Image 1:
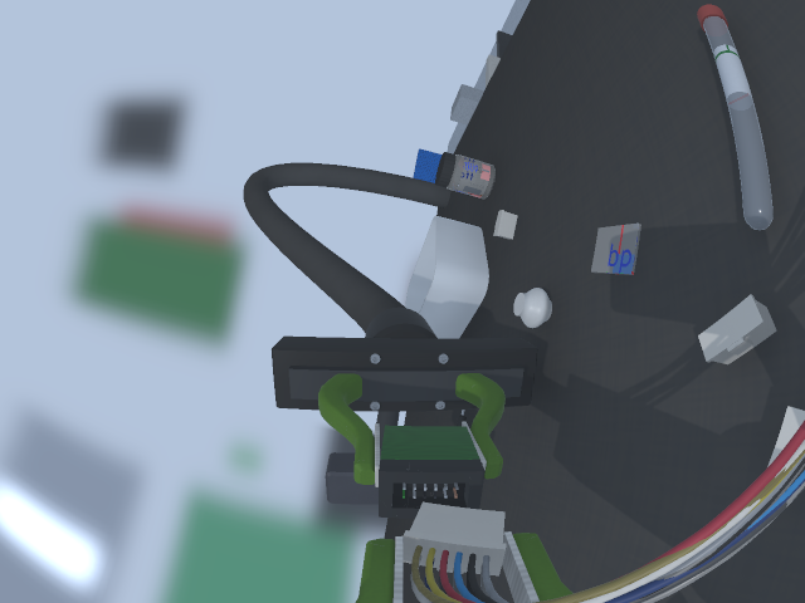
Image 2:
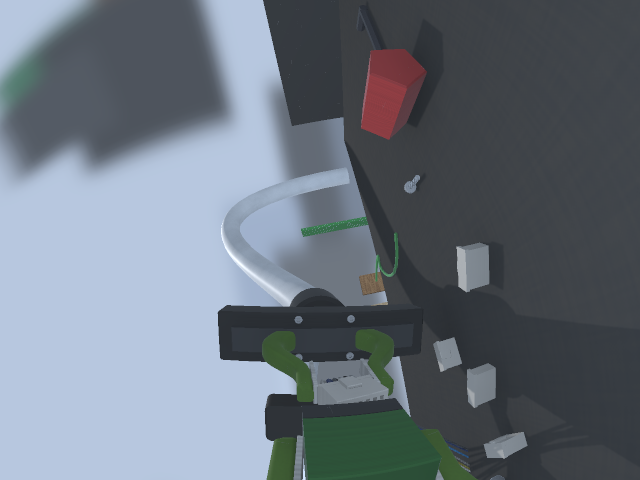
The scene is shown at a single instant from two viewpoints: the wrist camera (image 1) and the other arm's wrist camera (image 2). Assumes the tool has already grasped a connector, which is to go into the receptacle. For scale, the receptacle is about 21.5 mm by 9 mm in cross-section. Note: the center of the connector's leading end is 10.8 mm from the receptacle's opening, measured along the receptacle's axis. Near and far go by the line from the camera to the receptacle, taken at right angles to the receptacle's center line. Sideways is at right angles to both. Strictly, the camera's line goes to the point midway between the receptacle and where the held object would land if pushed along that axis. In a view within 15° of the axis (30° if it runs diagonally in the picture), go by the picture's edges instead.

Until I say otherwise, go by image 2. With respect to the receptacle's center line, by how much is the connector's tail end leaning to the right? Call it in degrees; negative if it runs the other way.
-15
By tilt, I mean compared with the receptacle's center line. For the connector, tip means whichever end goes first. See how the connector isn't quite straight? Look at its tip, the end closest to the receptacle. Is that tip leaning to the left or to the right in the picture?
Right
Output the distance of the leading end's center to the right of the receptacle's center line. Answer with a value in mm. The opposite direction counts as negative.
7.0
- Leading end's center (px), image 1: [462, 519]
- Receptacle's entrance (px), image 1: [430, 496]
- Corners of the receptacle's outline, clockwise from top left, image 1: [392, 482], [470, 482], [466, 507], [392, 507]
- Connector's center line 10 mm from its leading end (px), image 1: [455, 543]
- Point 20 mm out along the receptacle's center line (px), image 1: [436, 542]
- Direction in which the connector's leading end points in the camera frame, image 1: [0.29, -0.04, 0.96]
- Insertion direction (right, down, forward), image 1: [0.01, -0.06, 1.00]
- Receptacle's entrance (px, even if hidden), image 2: [348, 424]
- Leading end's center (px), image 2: [363, 405]
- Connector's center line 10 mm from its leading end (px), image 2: [350, 394]
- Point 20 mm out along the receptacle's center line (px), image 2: [338, 396]
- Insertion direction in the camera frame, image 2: [0.10, -0.06, -0.99]
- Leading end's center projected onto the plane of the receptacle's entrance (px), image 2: [371, 421]
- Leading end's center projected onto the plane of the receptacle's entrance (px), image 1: [456, 496]
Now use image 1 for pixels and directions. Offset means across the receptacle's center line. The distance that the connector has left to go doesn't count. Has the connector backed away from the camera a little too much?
Yes
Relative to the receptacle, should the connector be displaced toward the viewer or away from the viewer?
Toward the viewer
